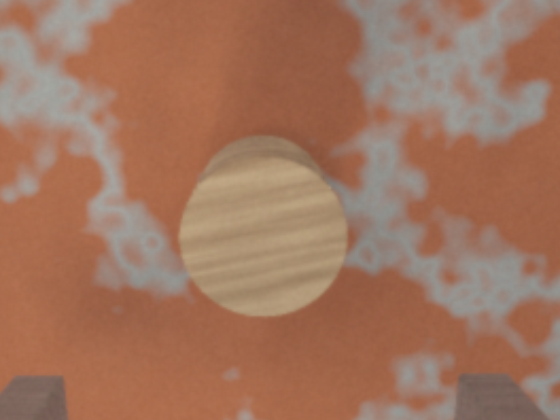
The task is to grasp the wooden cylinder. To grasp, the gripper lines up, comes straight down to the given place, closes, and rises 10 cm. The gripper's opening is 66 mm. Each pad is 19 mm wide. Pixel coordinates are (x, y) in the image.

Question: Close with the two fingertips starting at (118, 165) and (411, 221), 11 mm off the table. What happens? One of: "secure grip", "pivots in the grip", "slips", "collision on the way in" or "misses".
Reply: secure grip
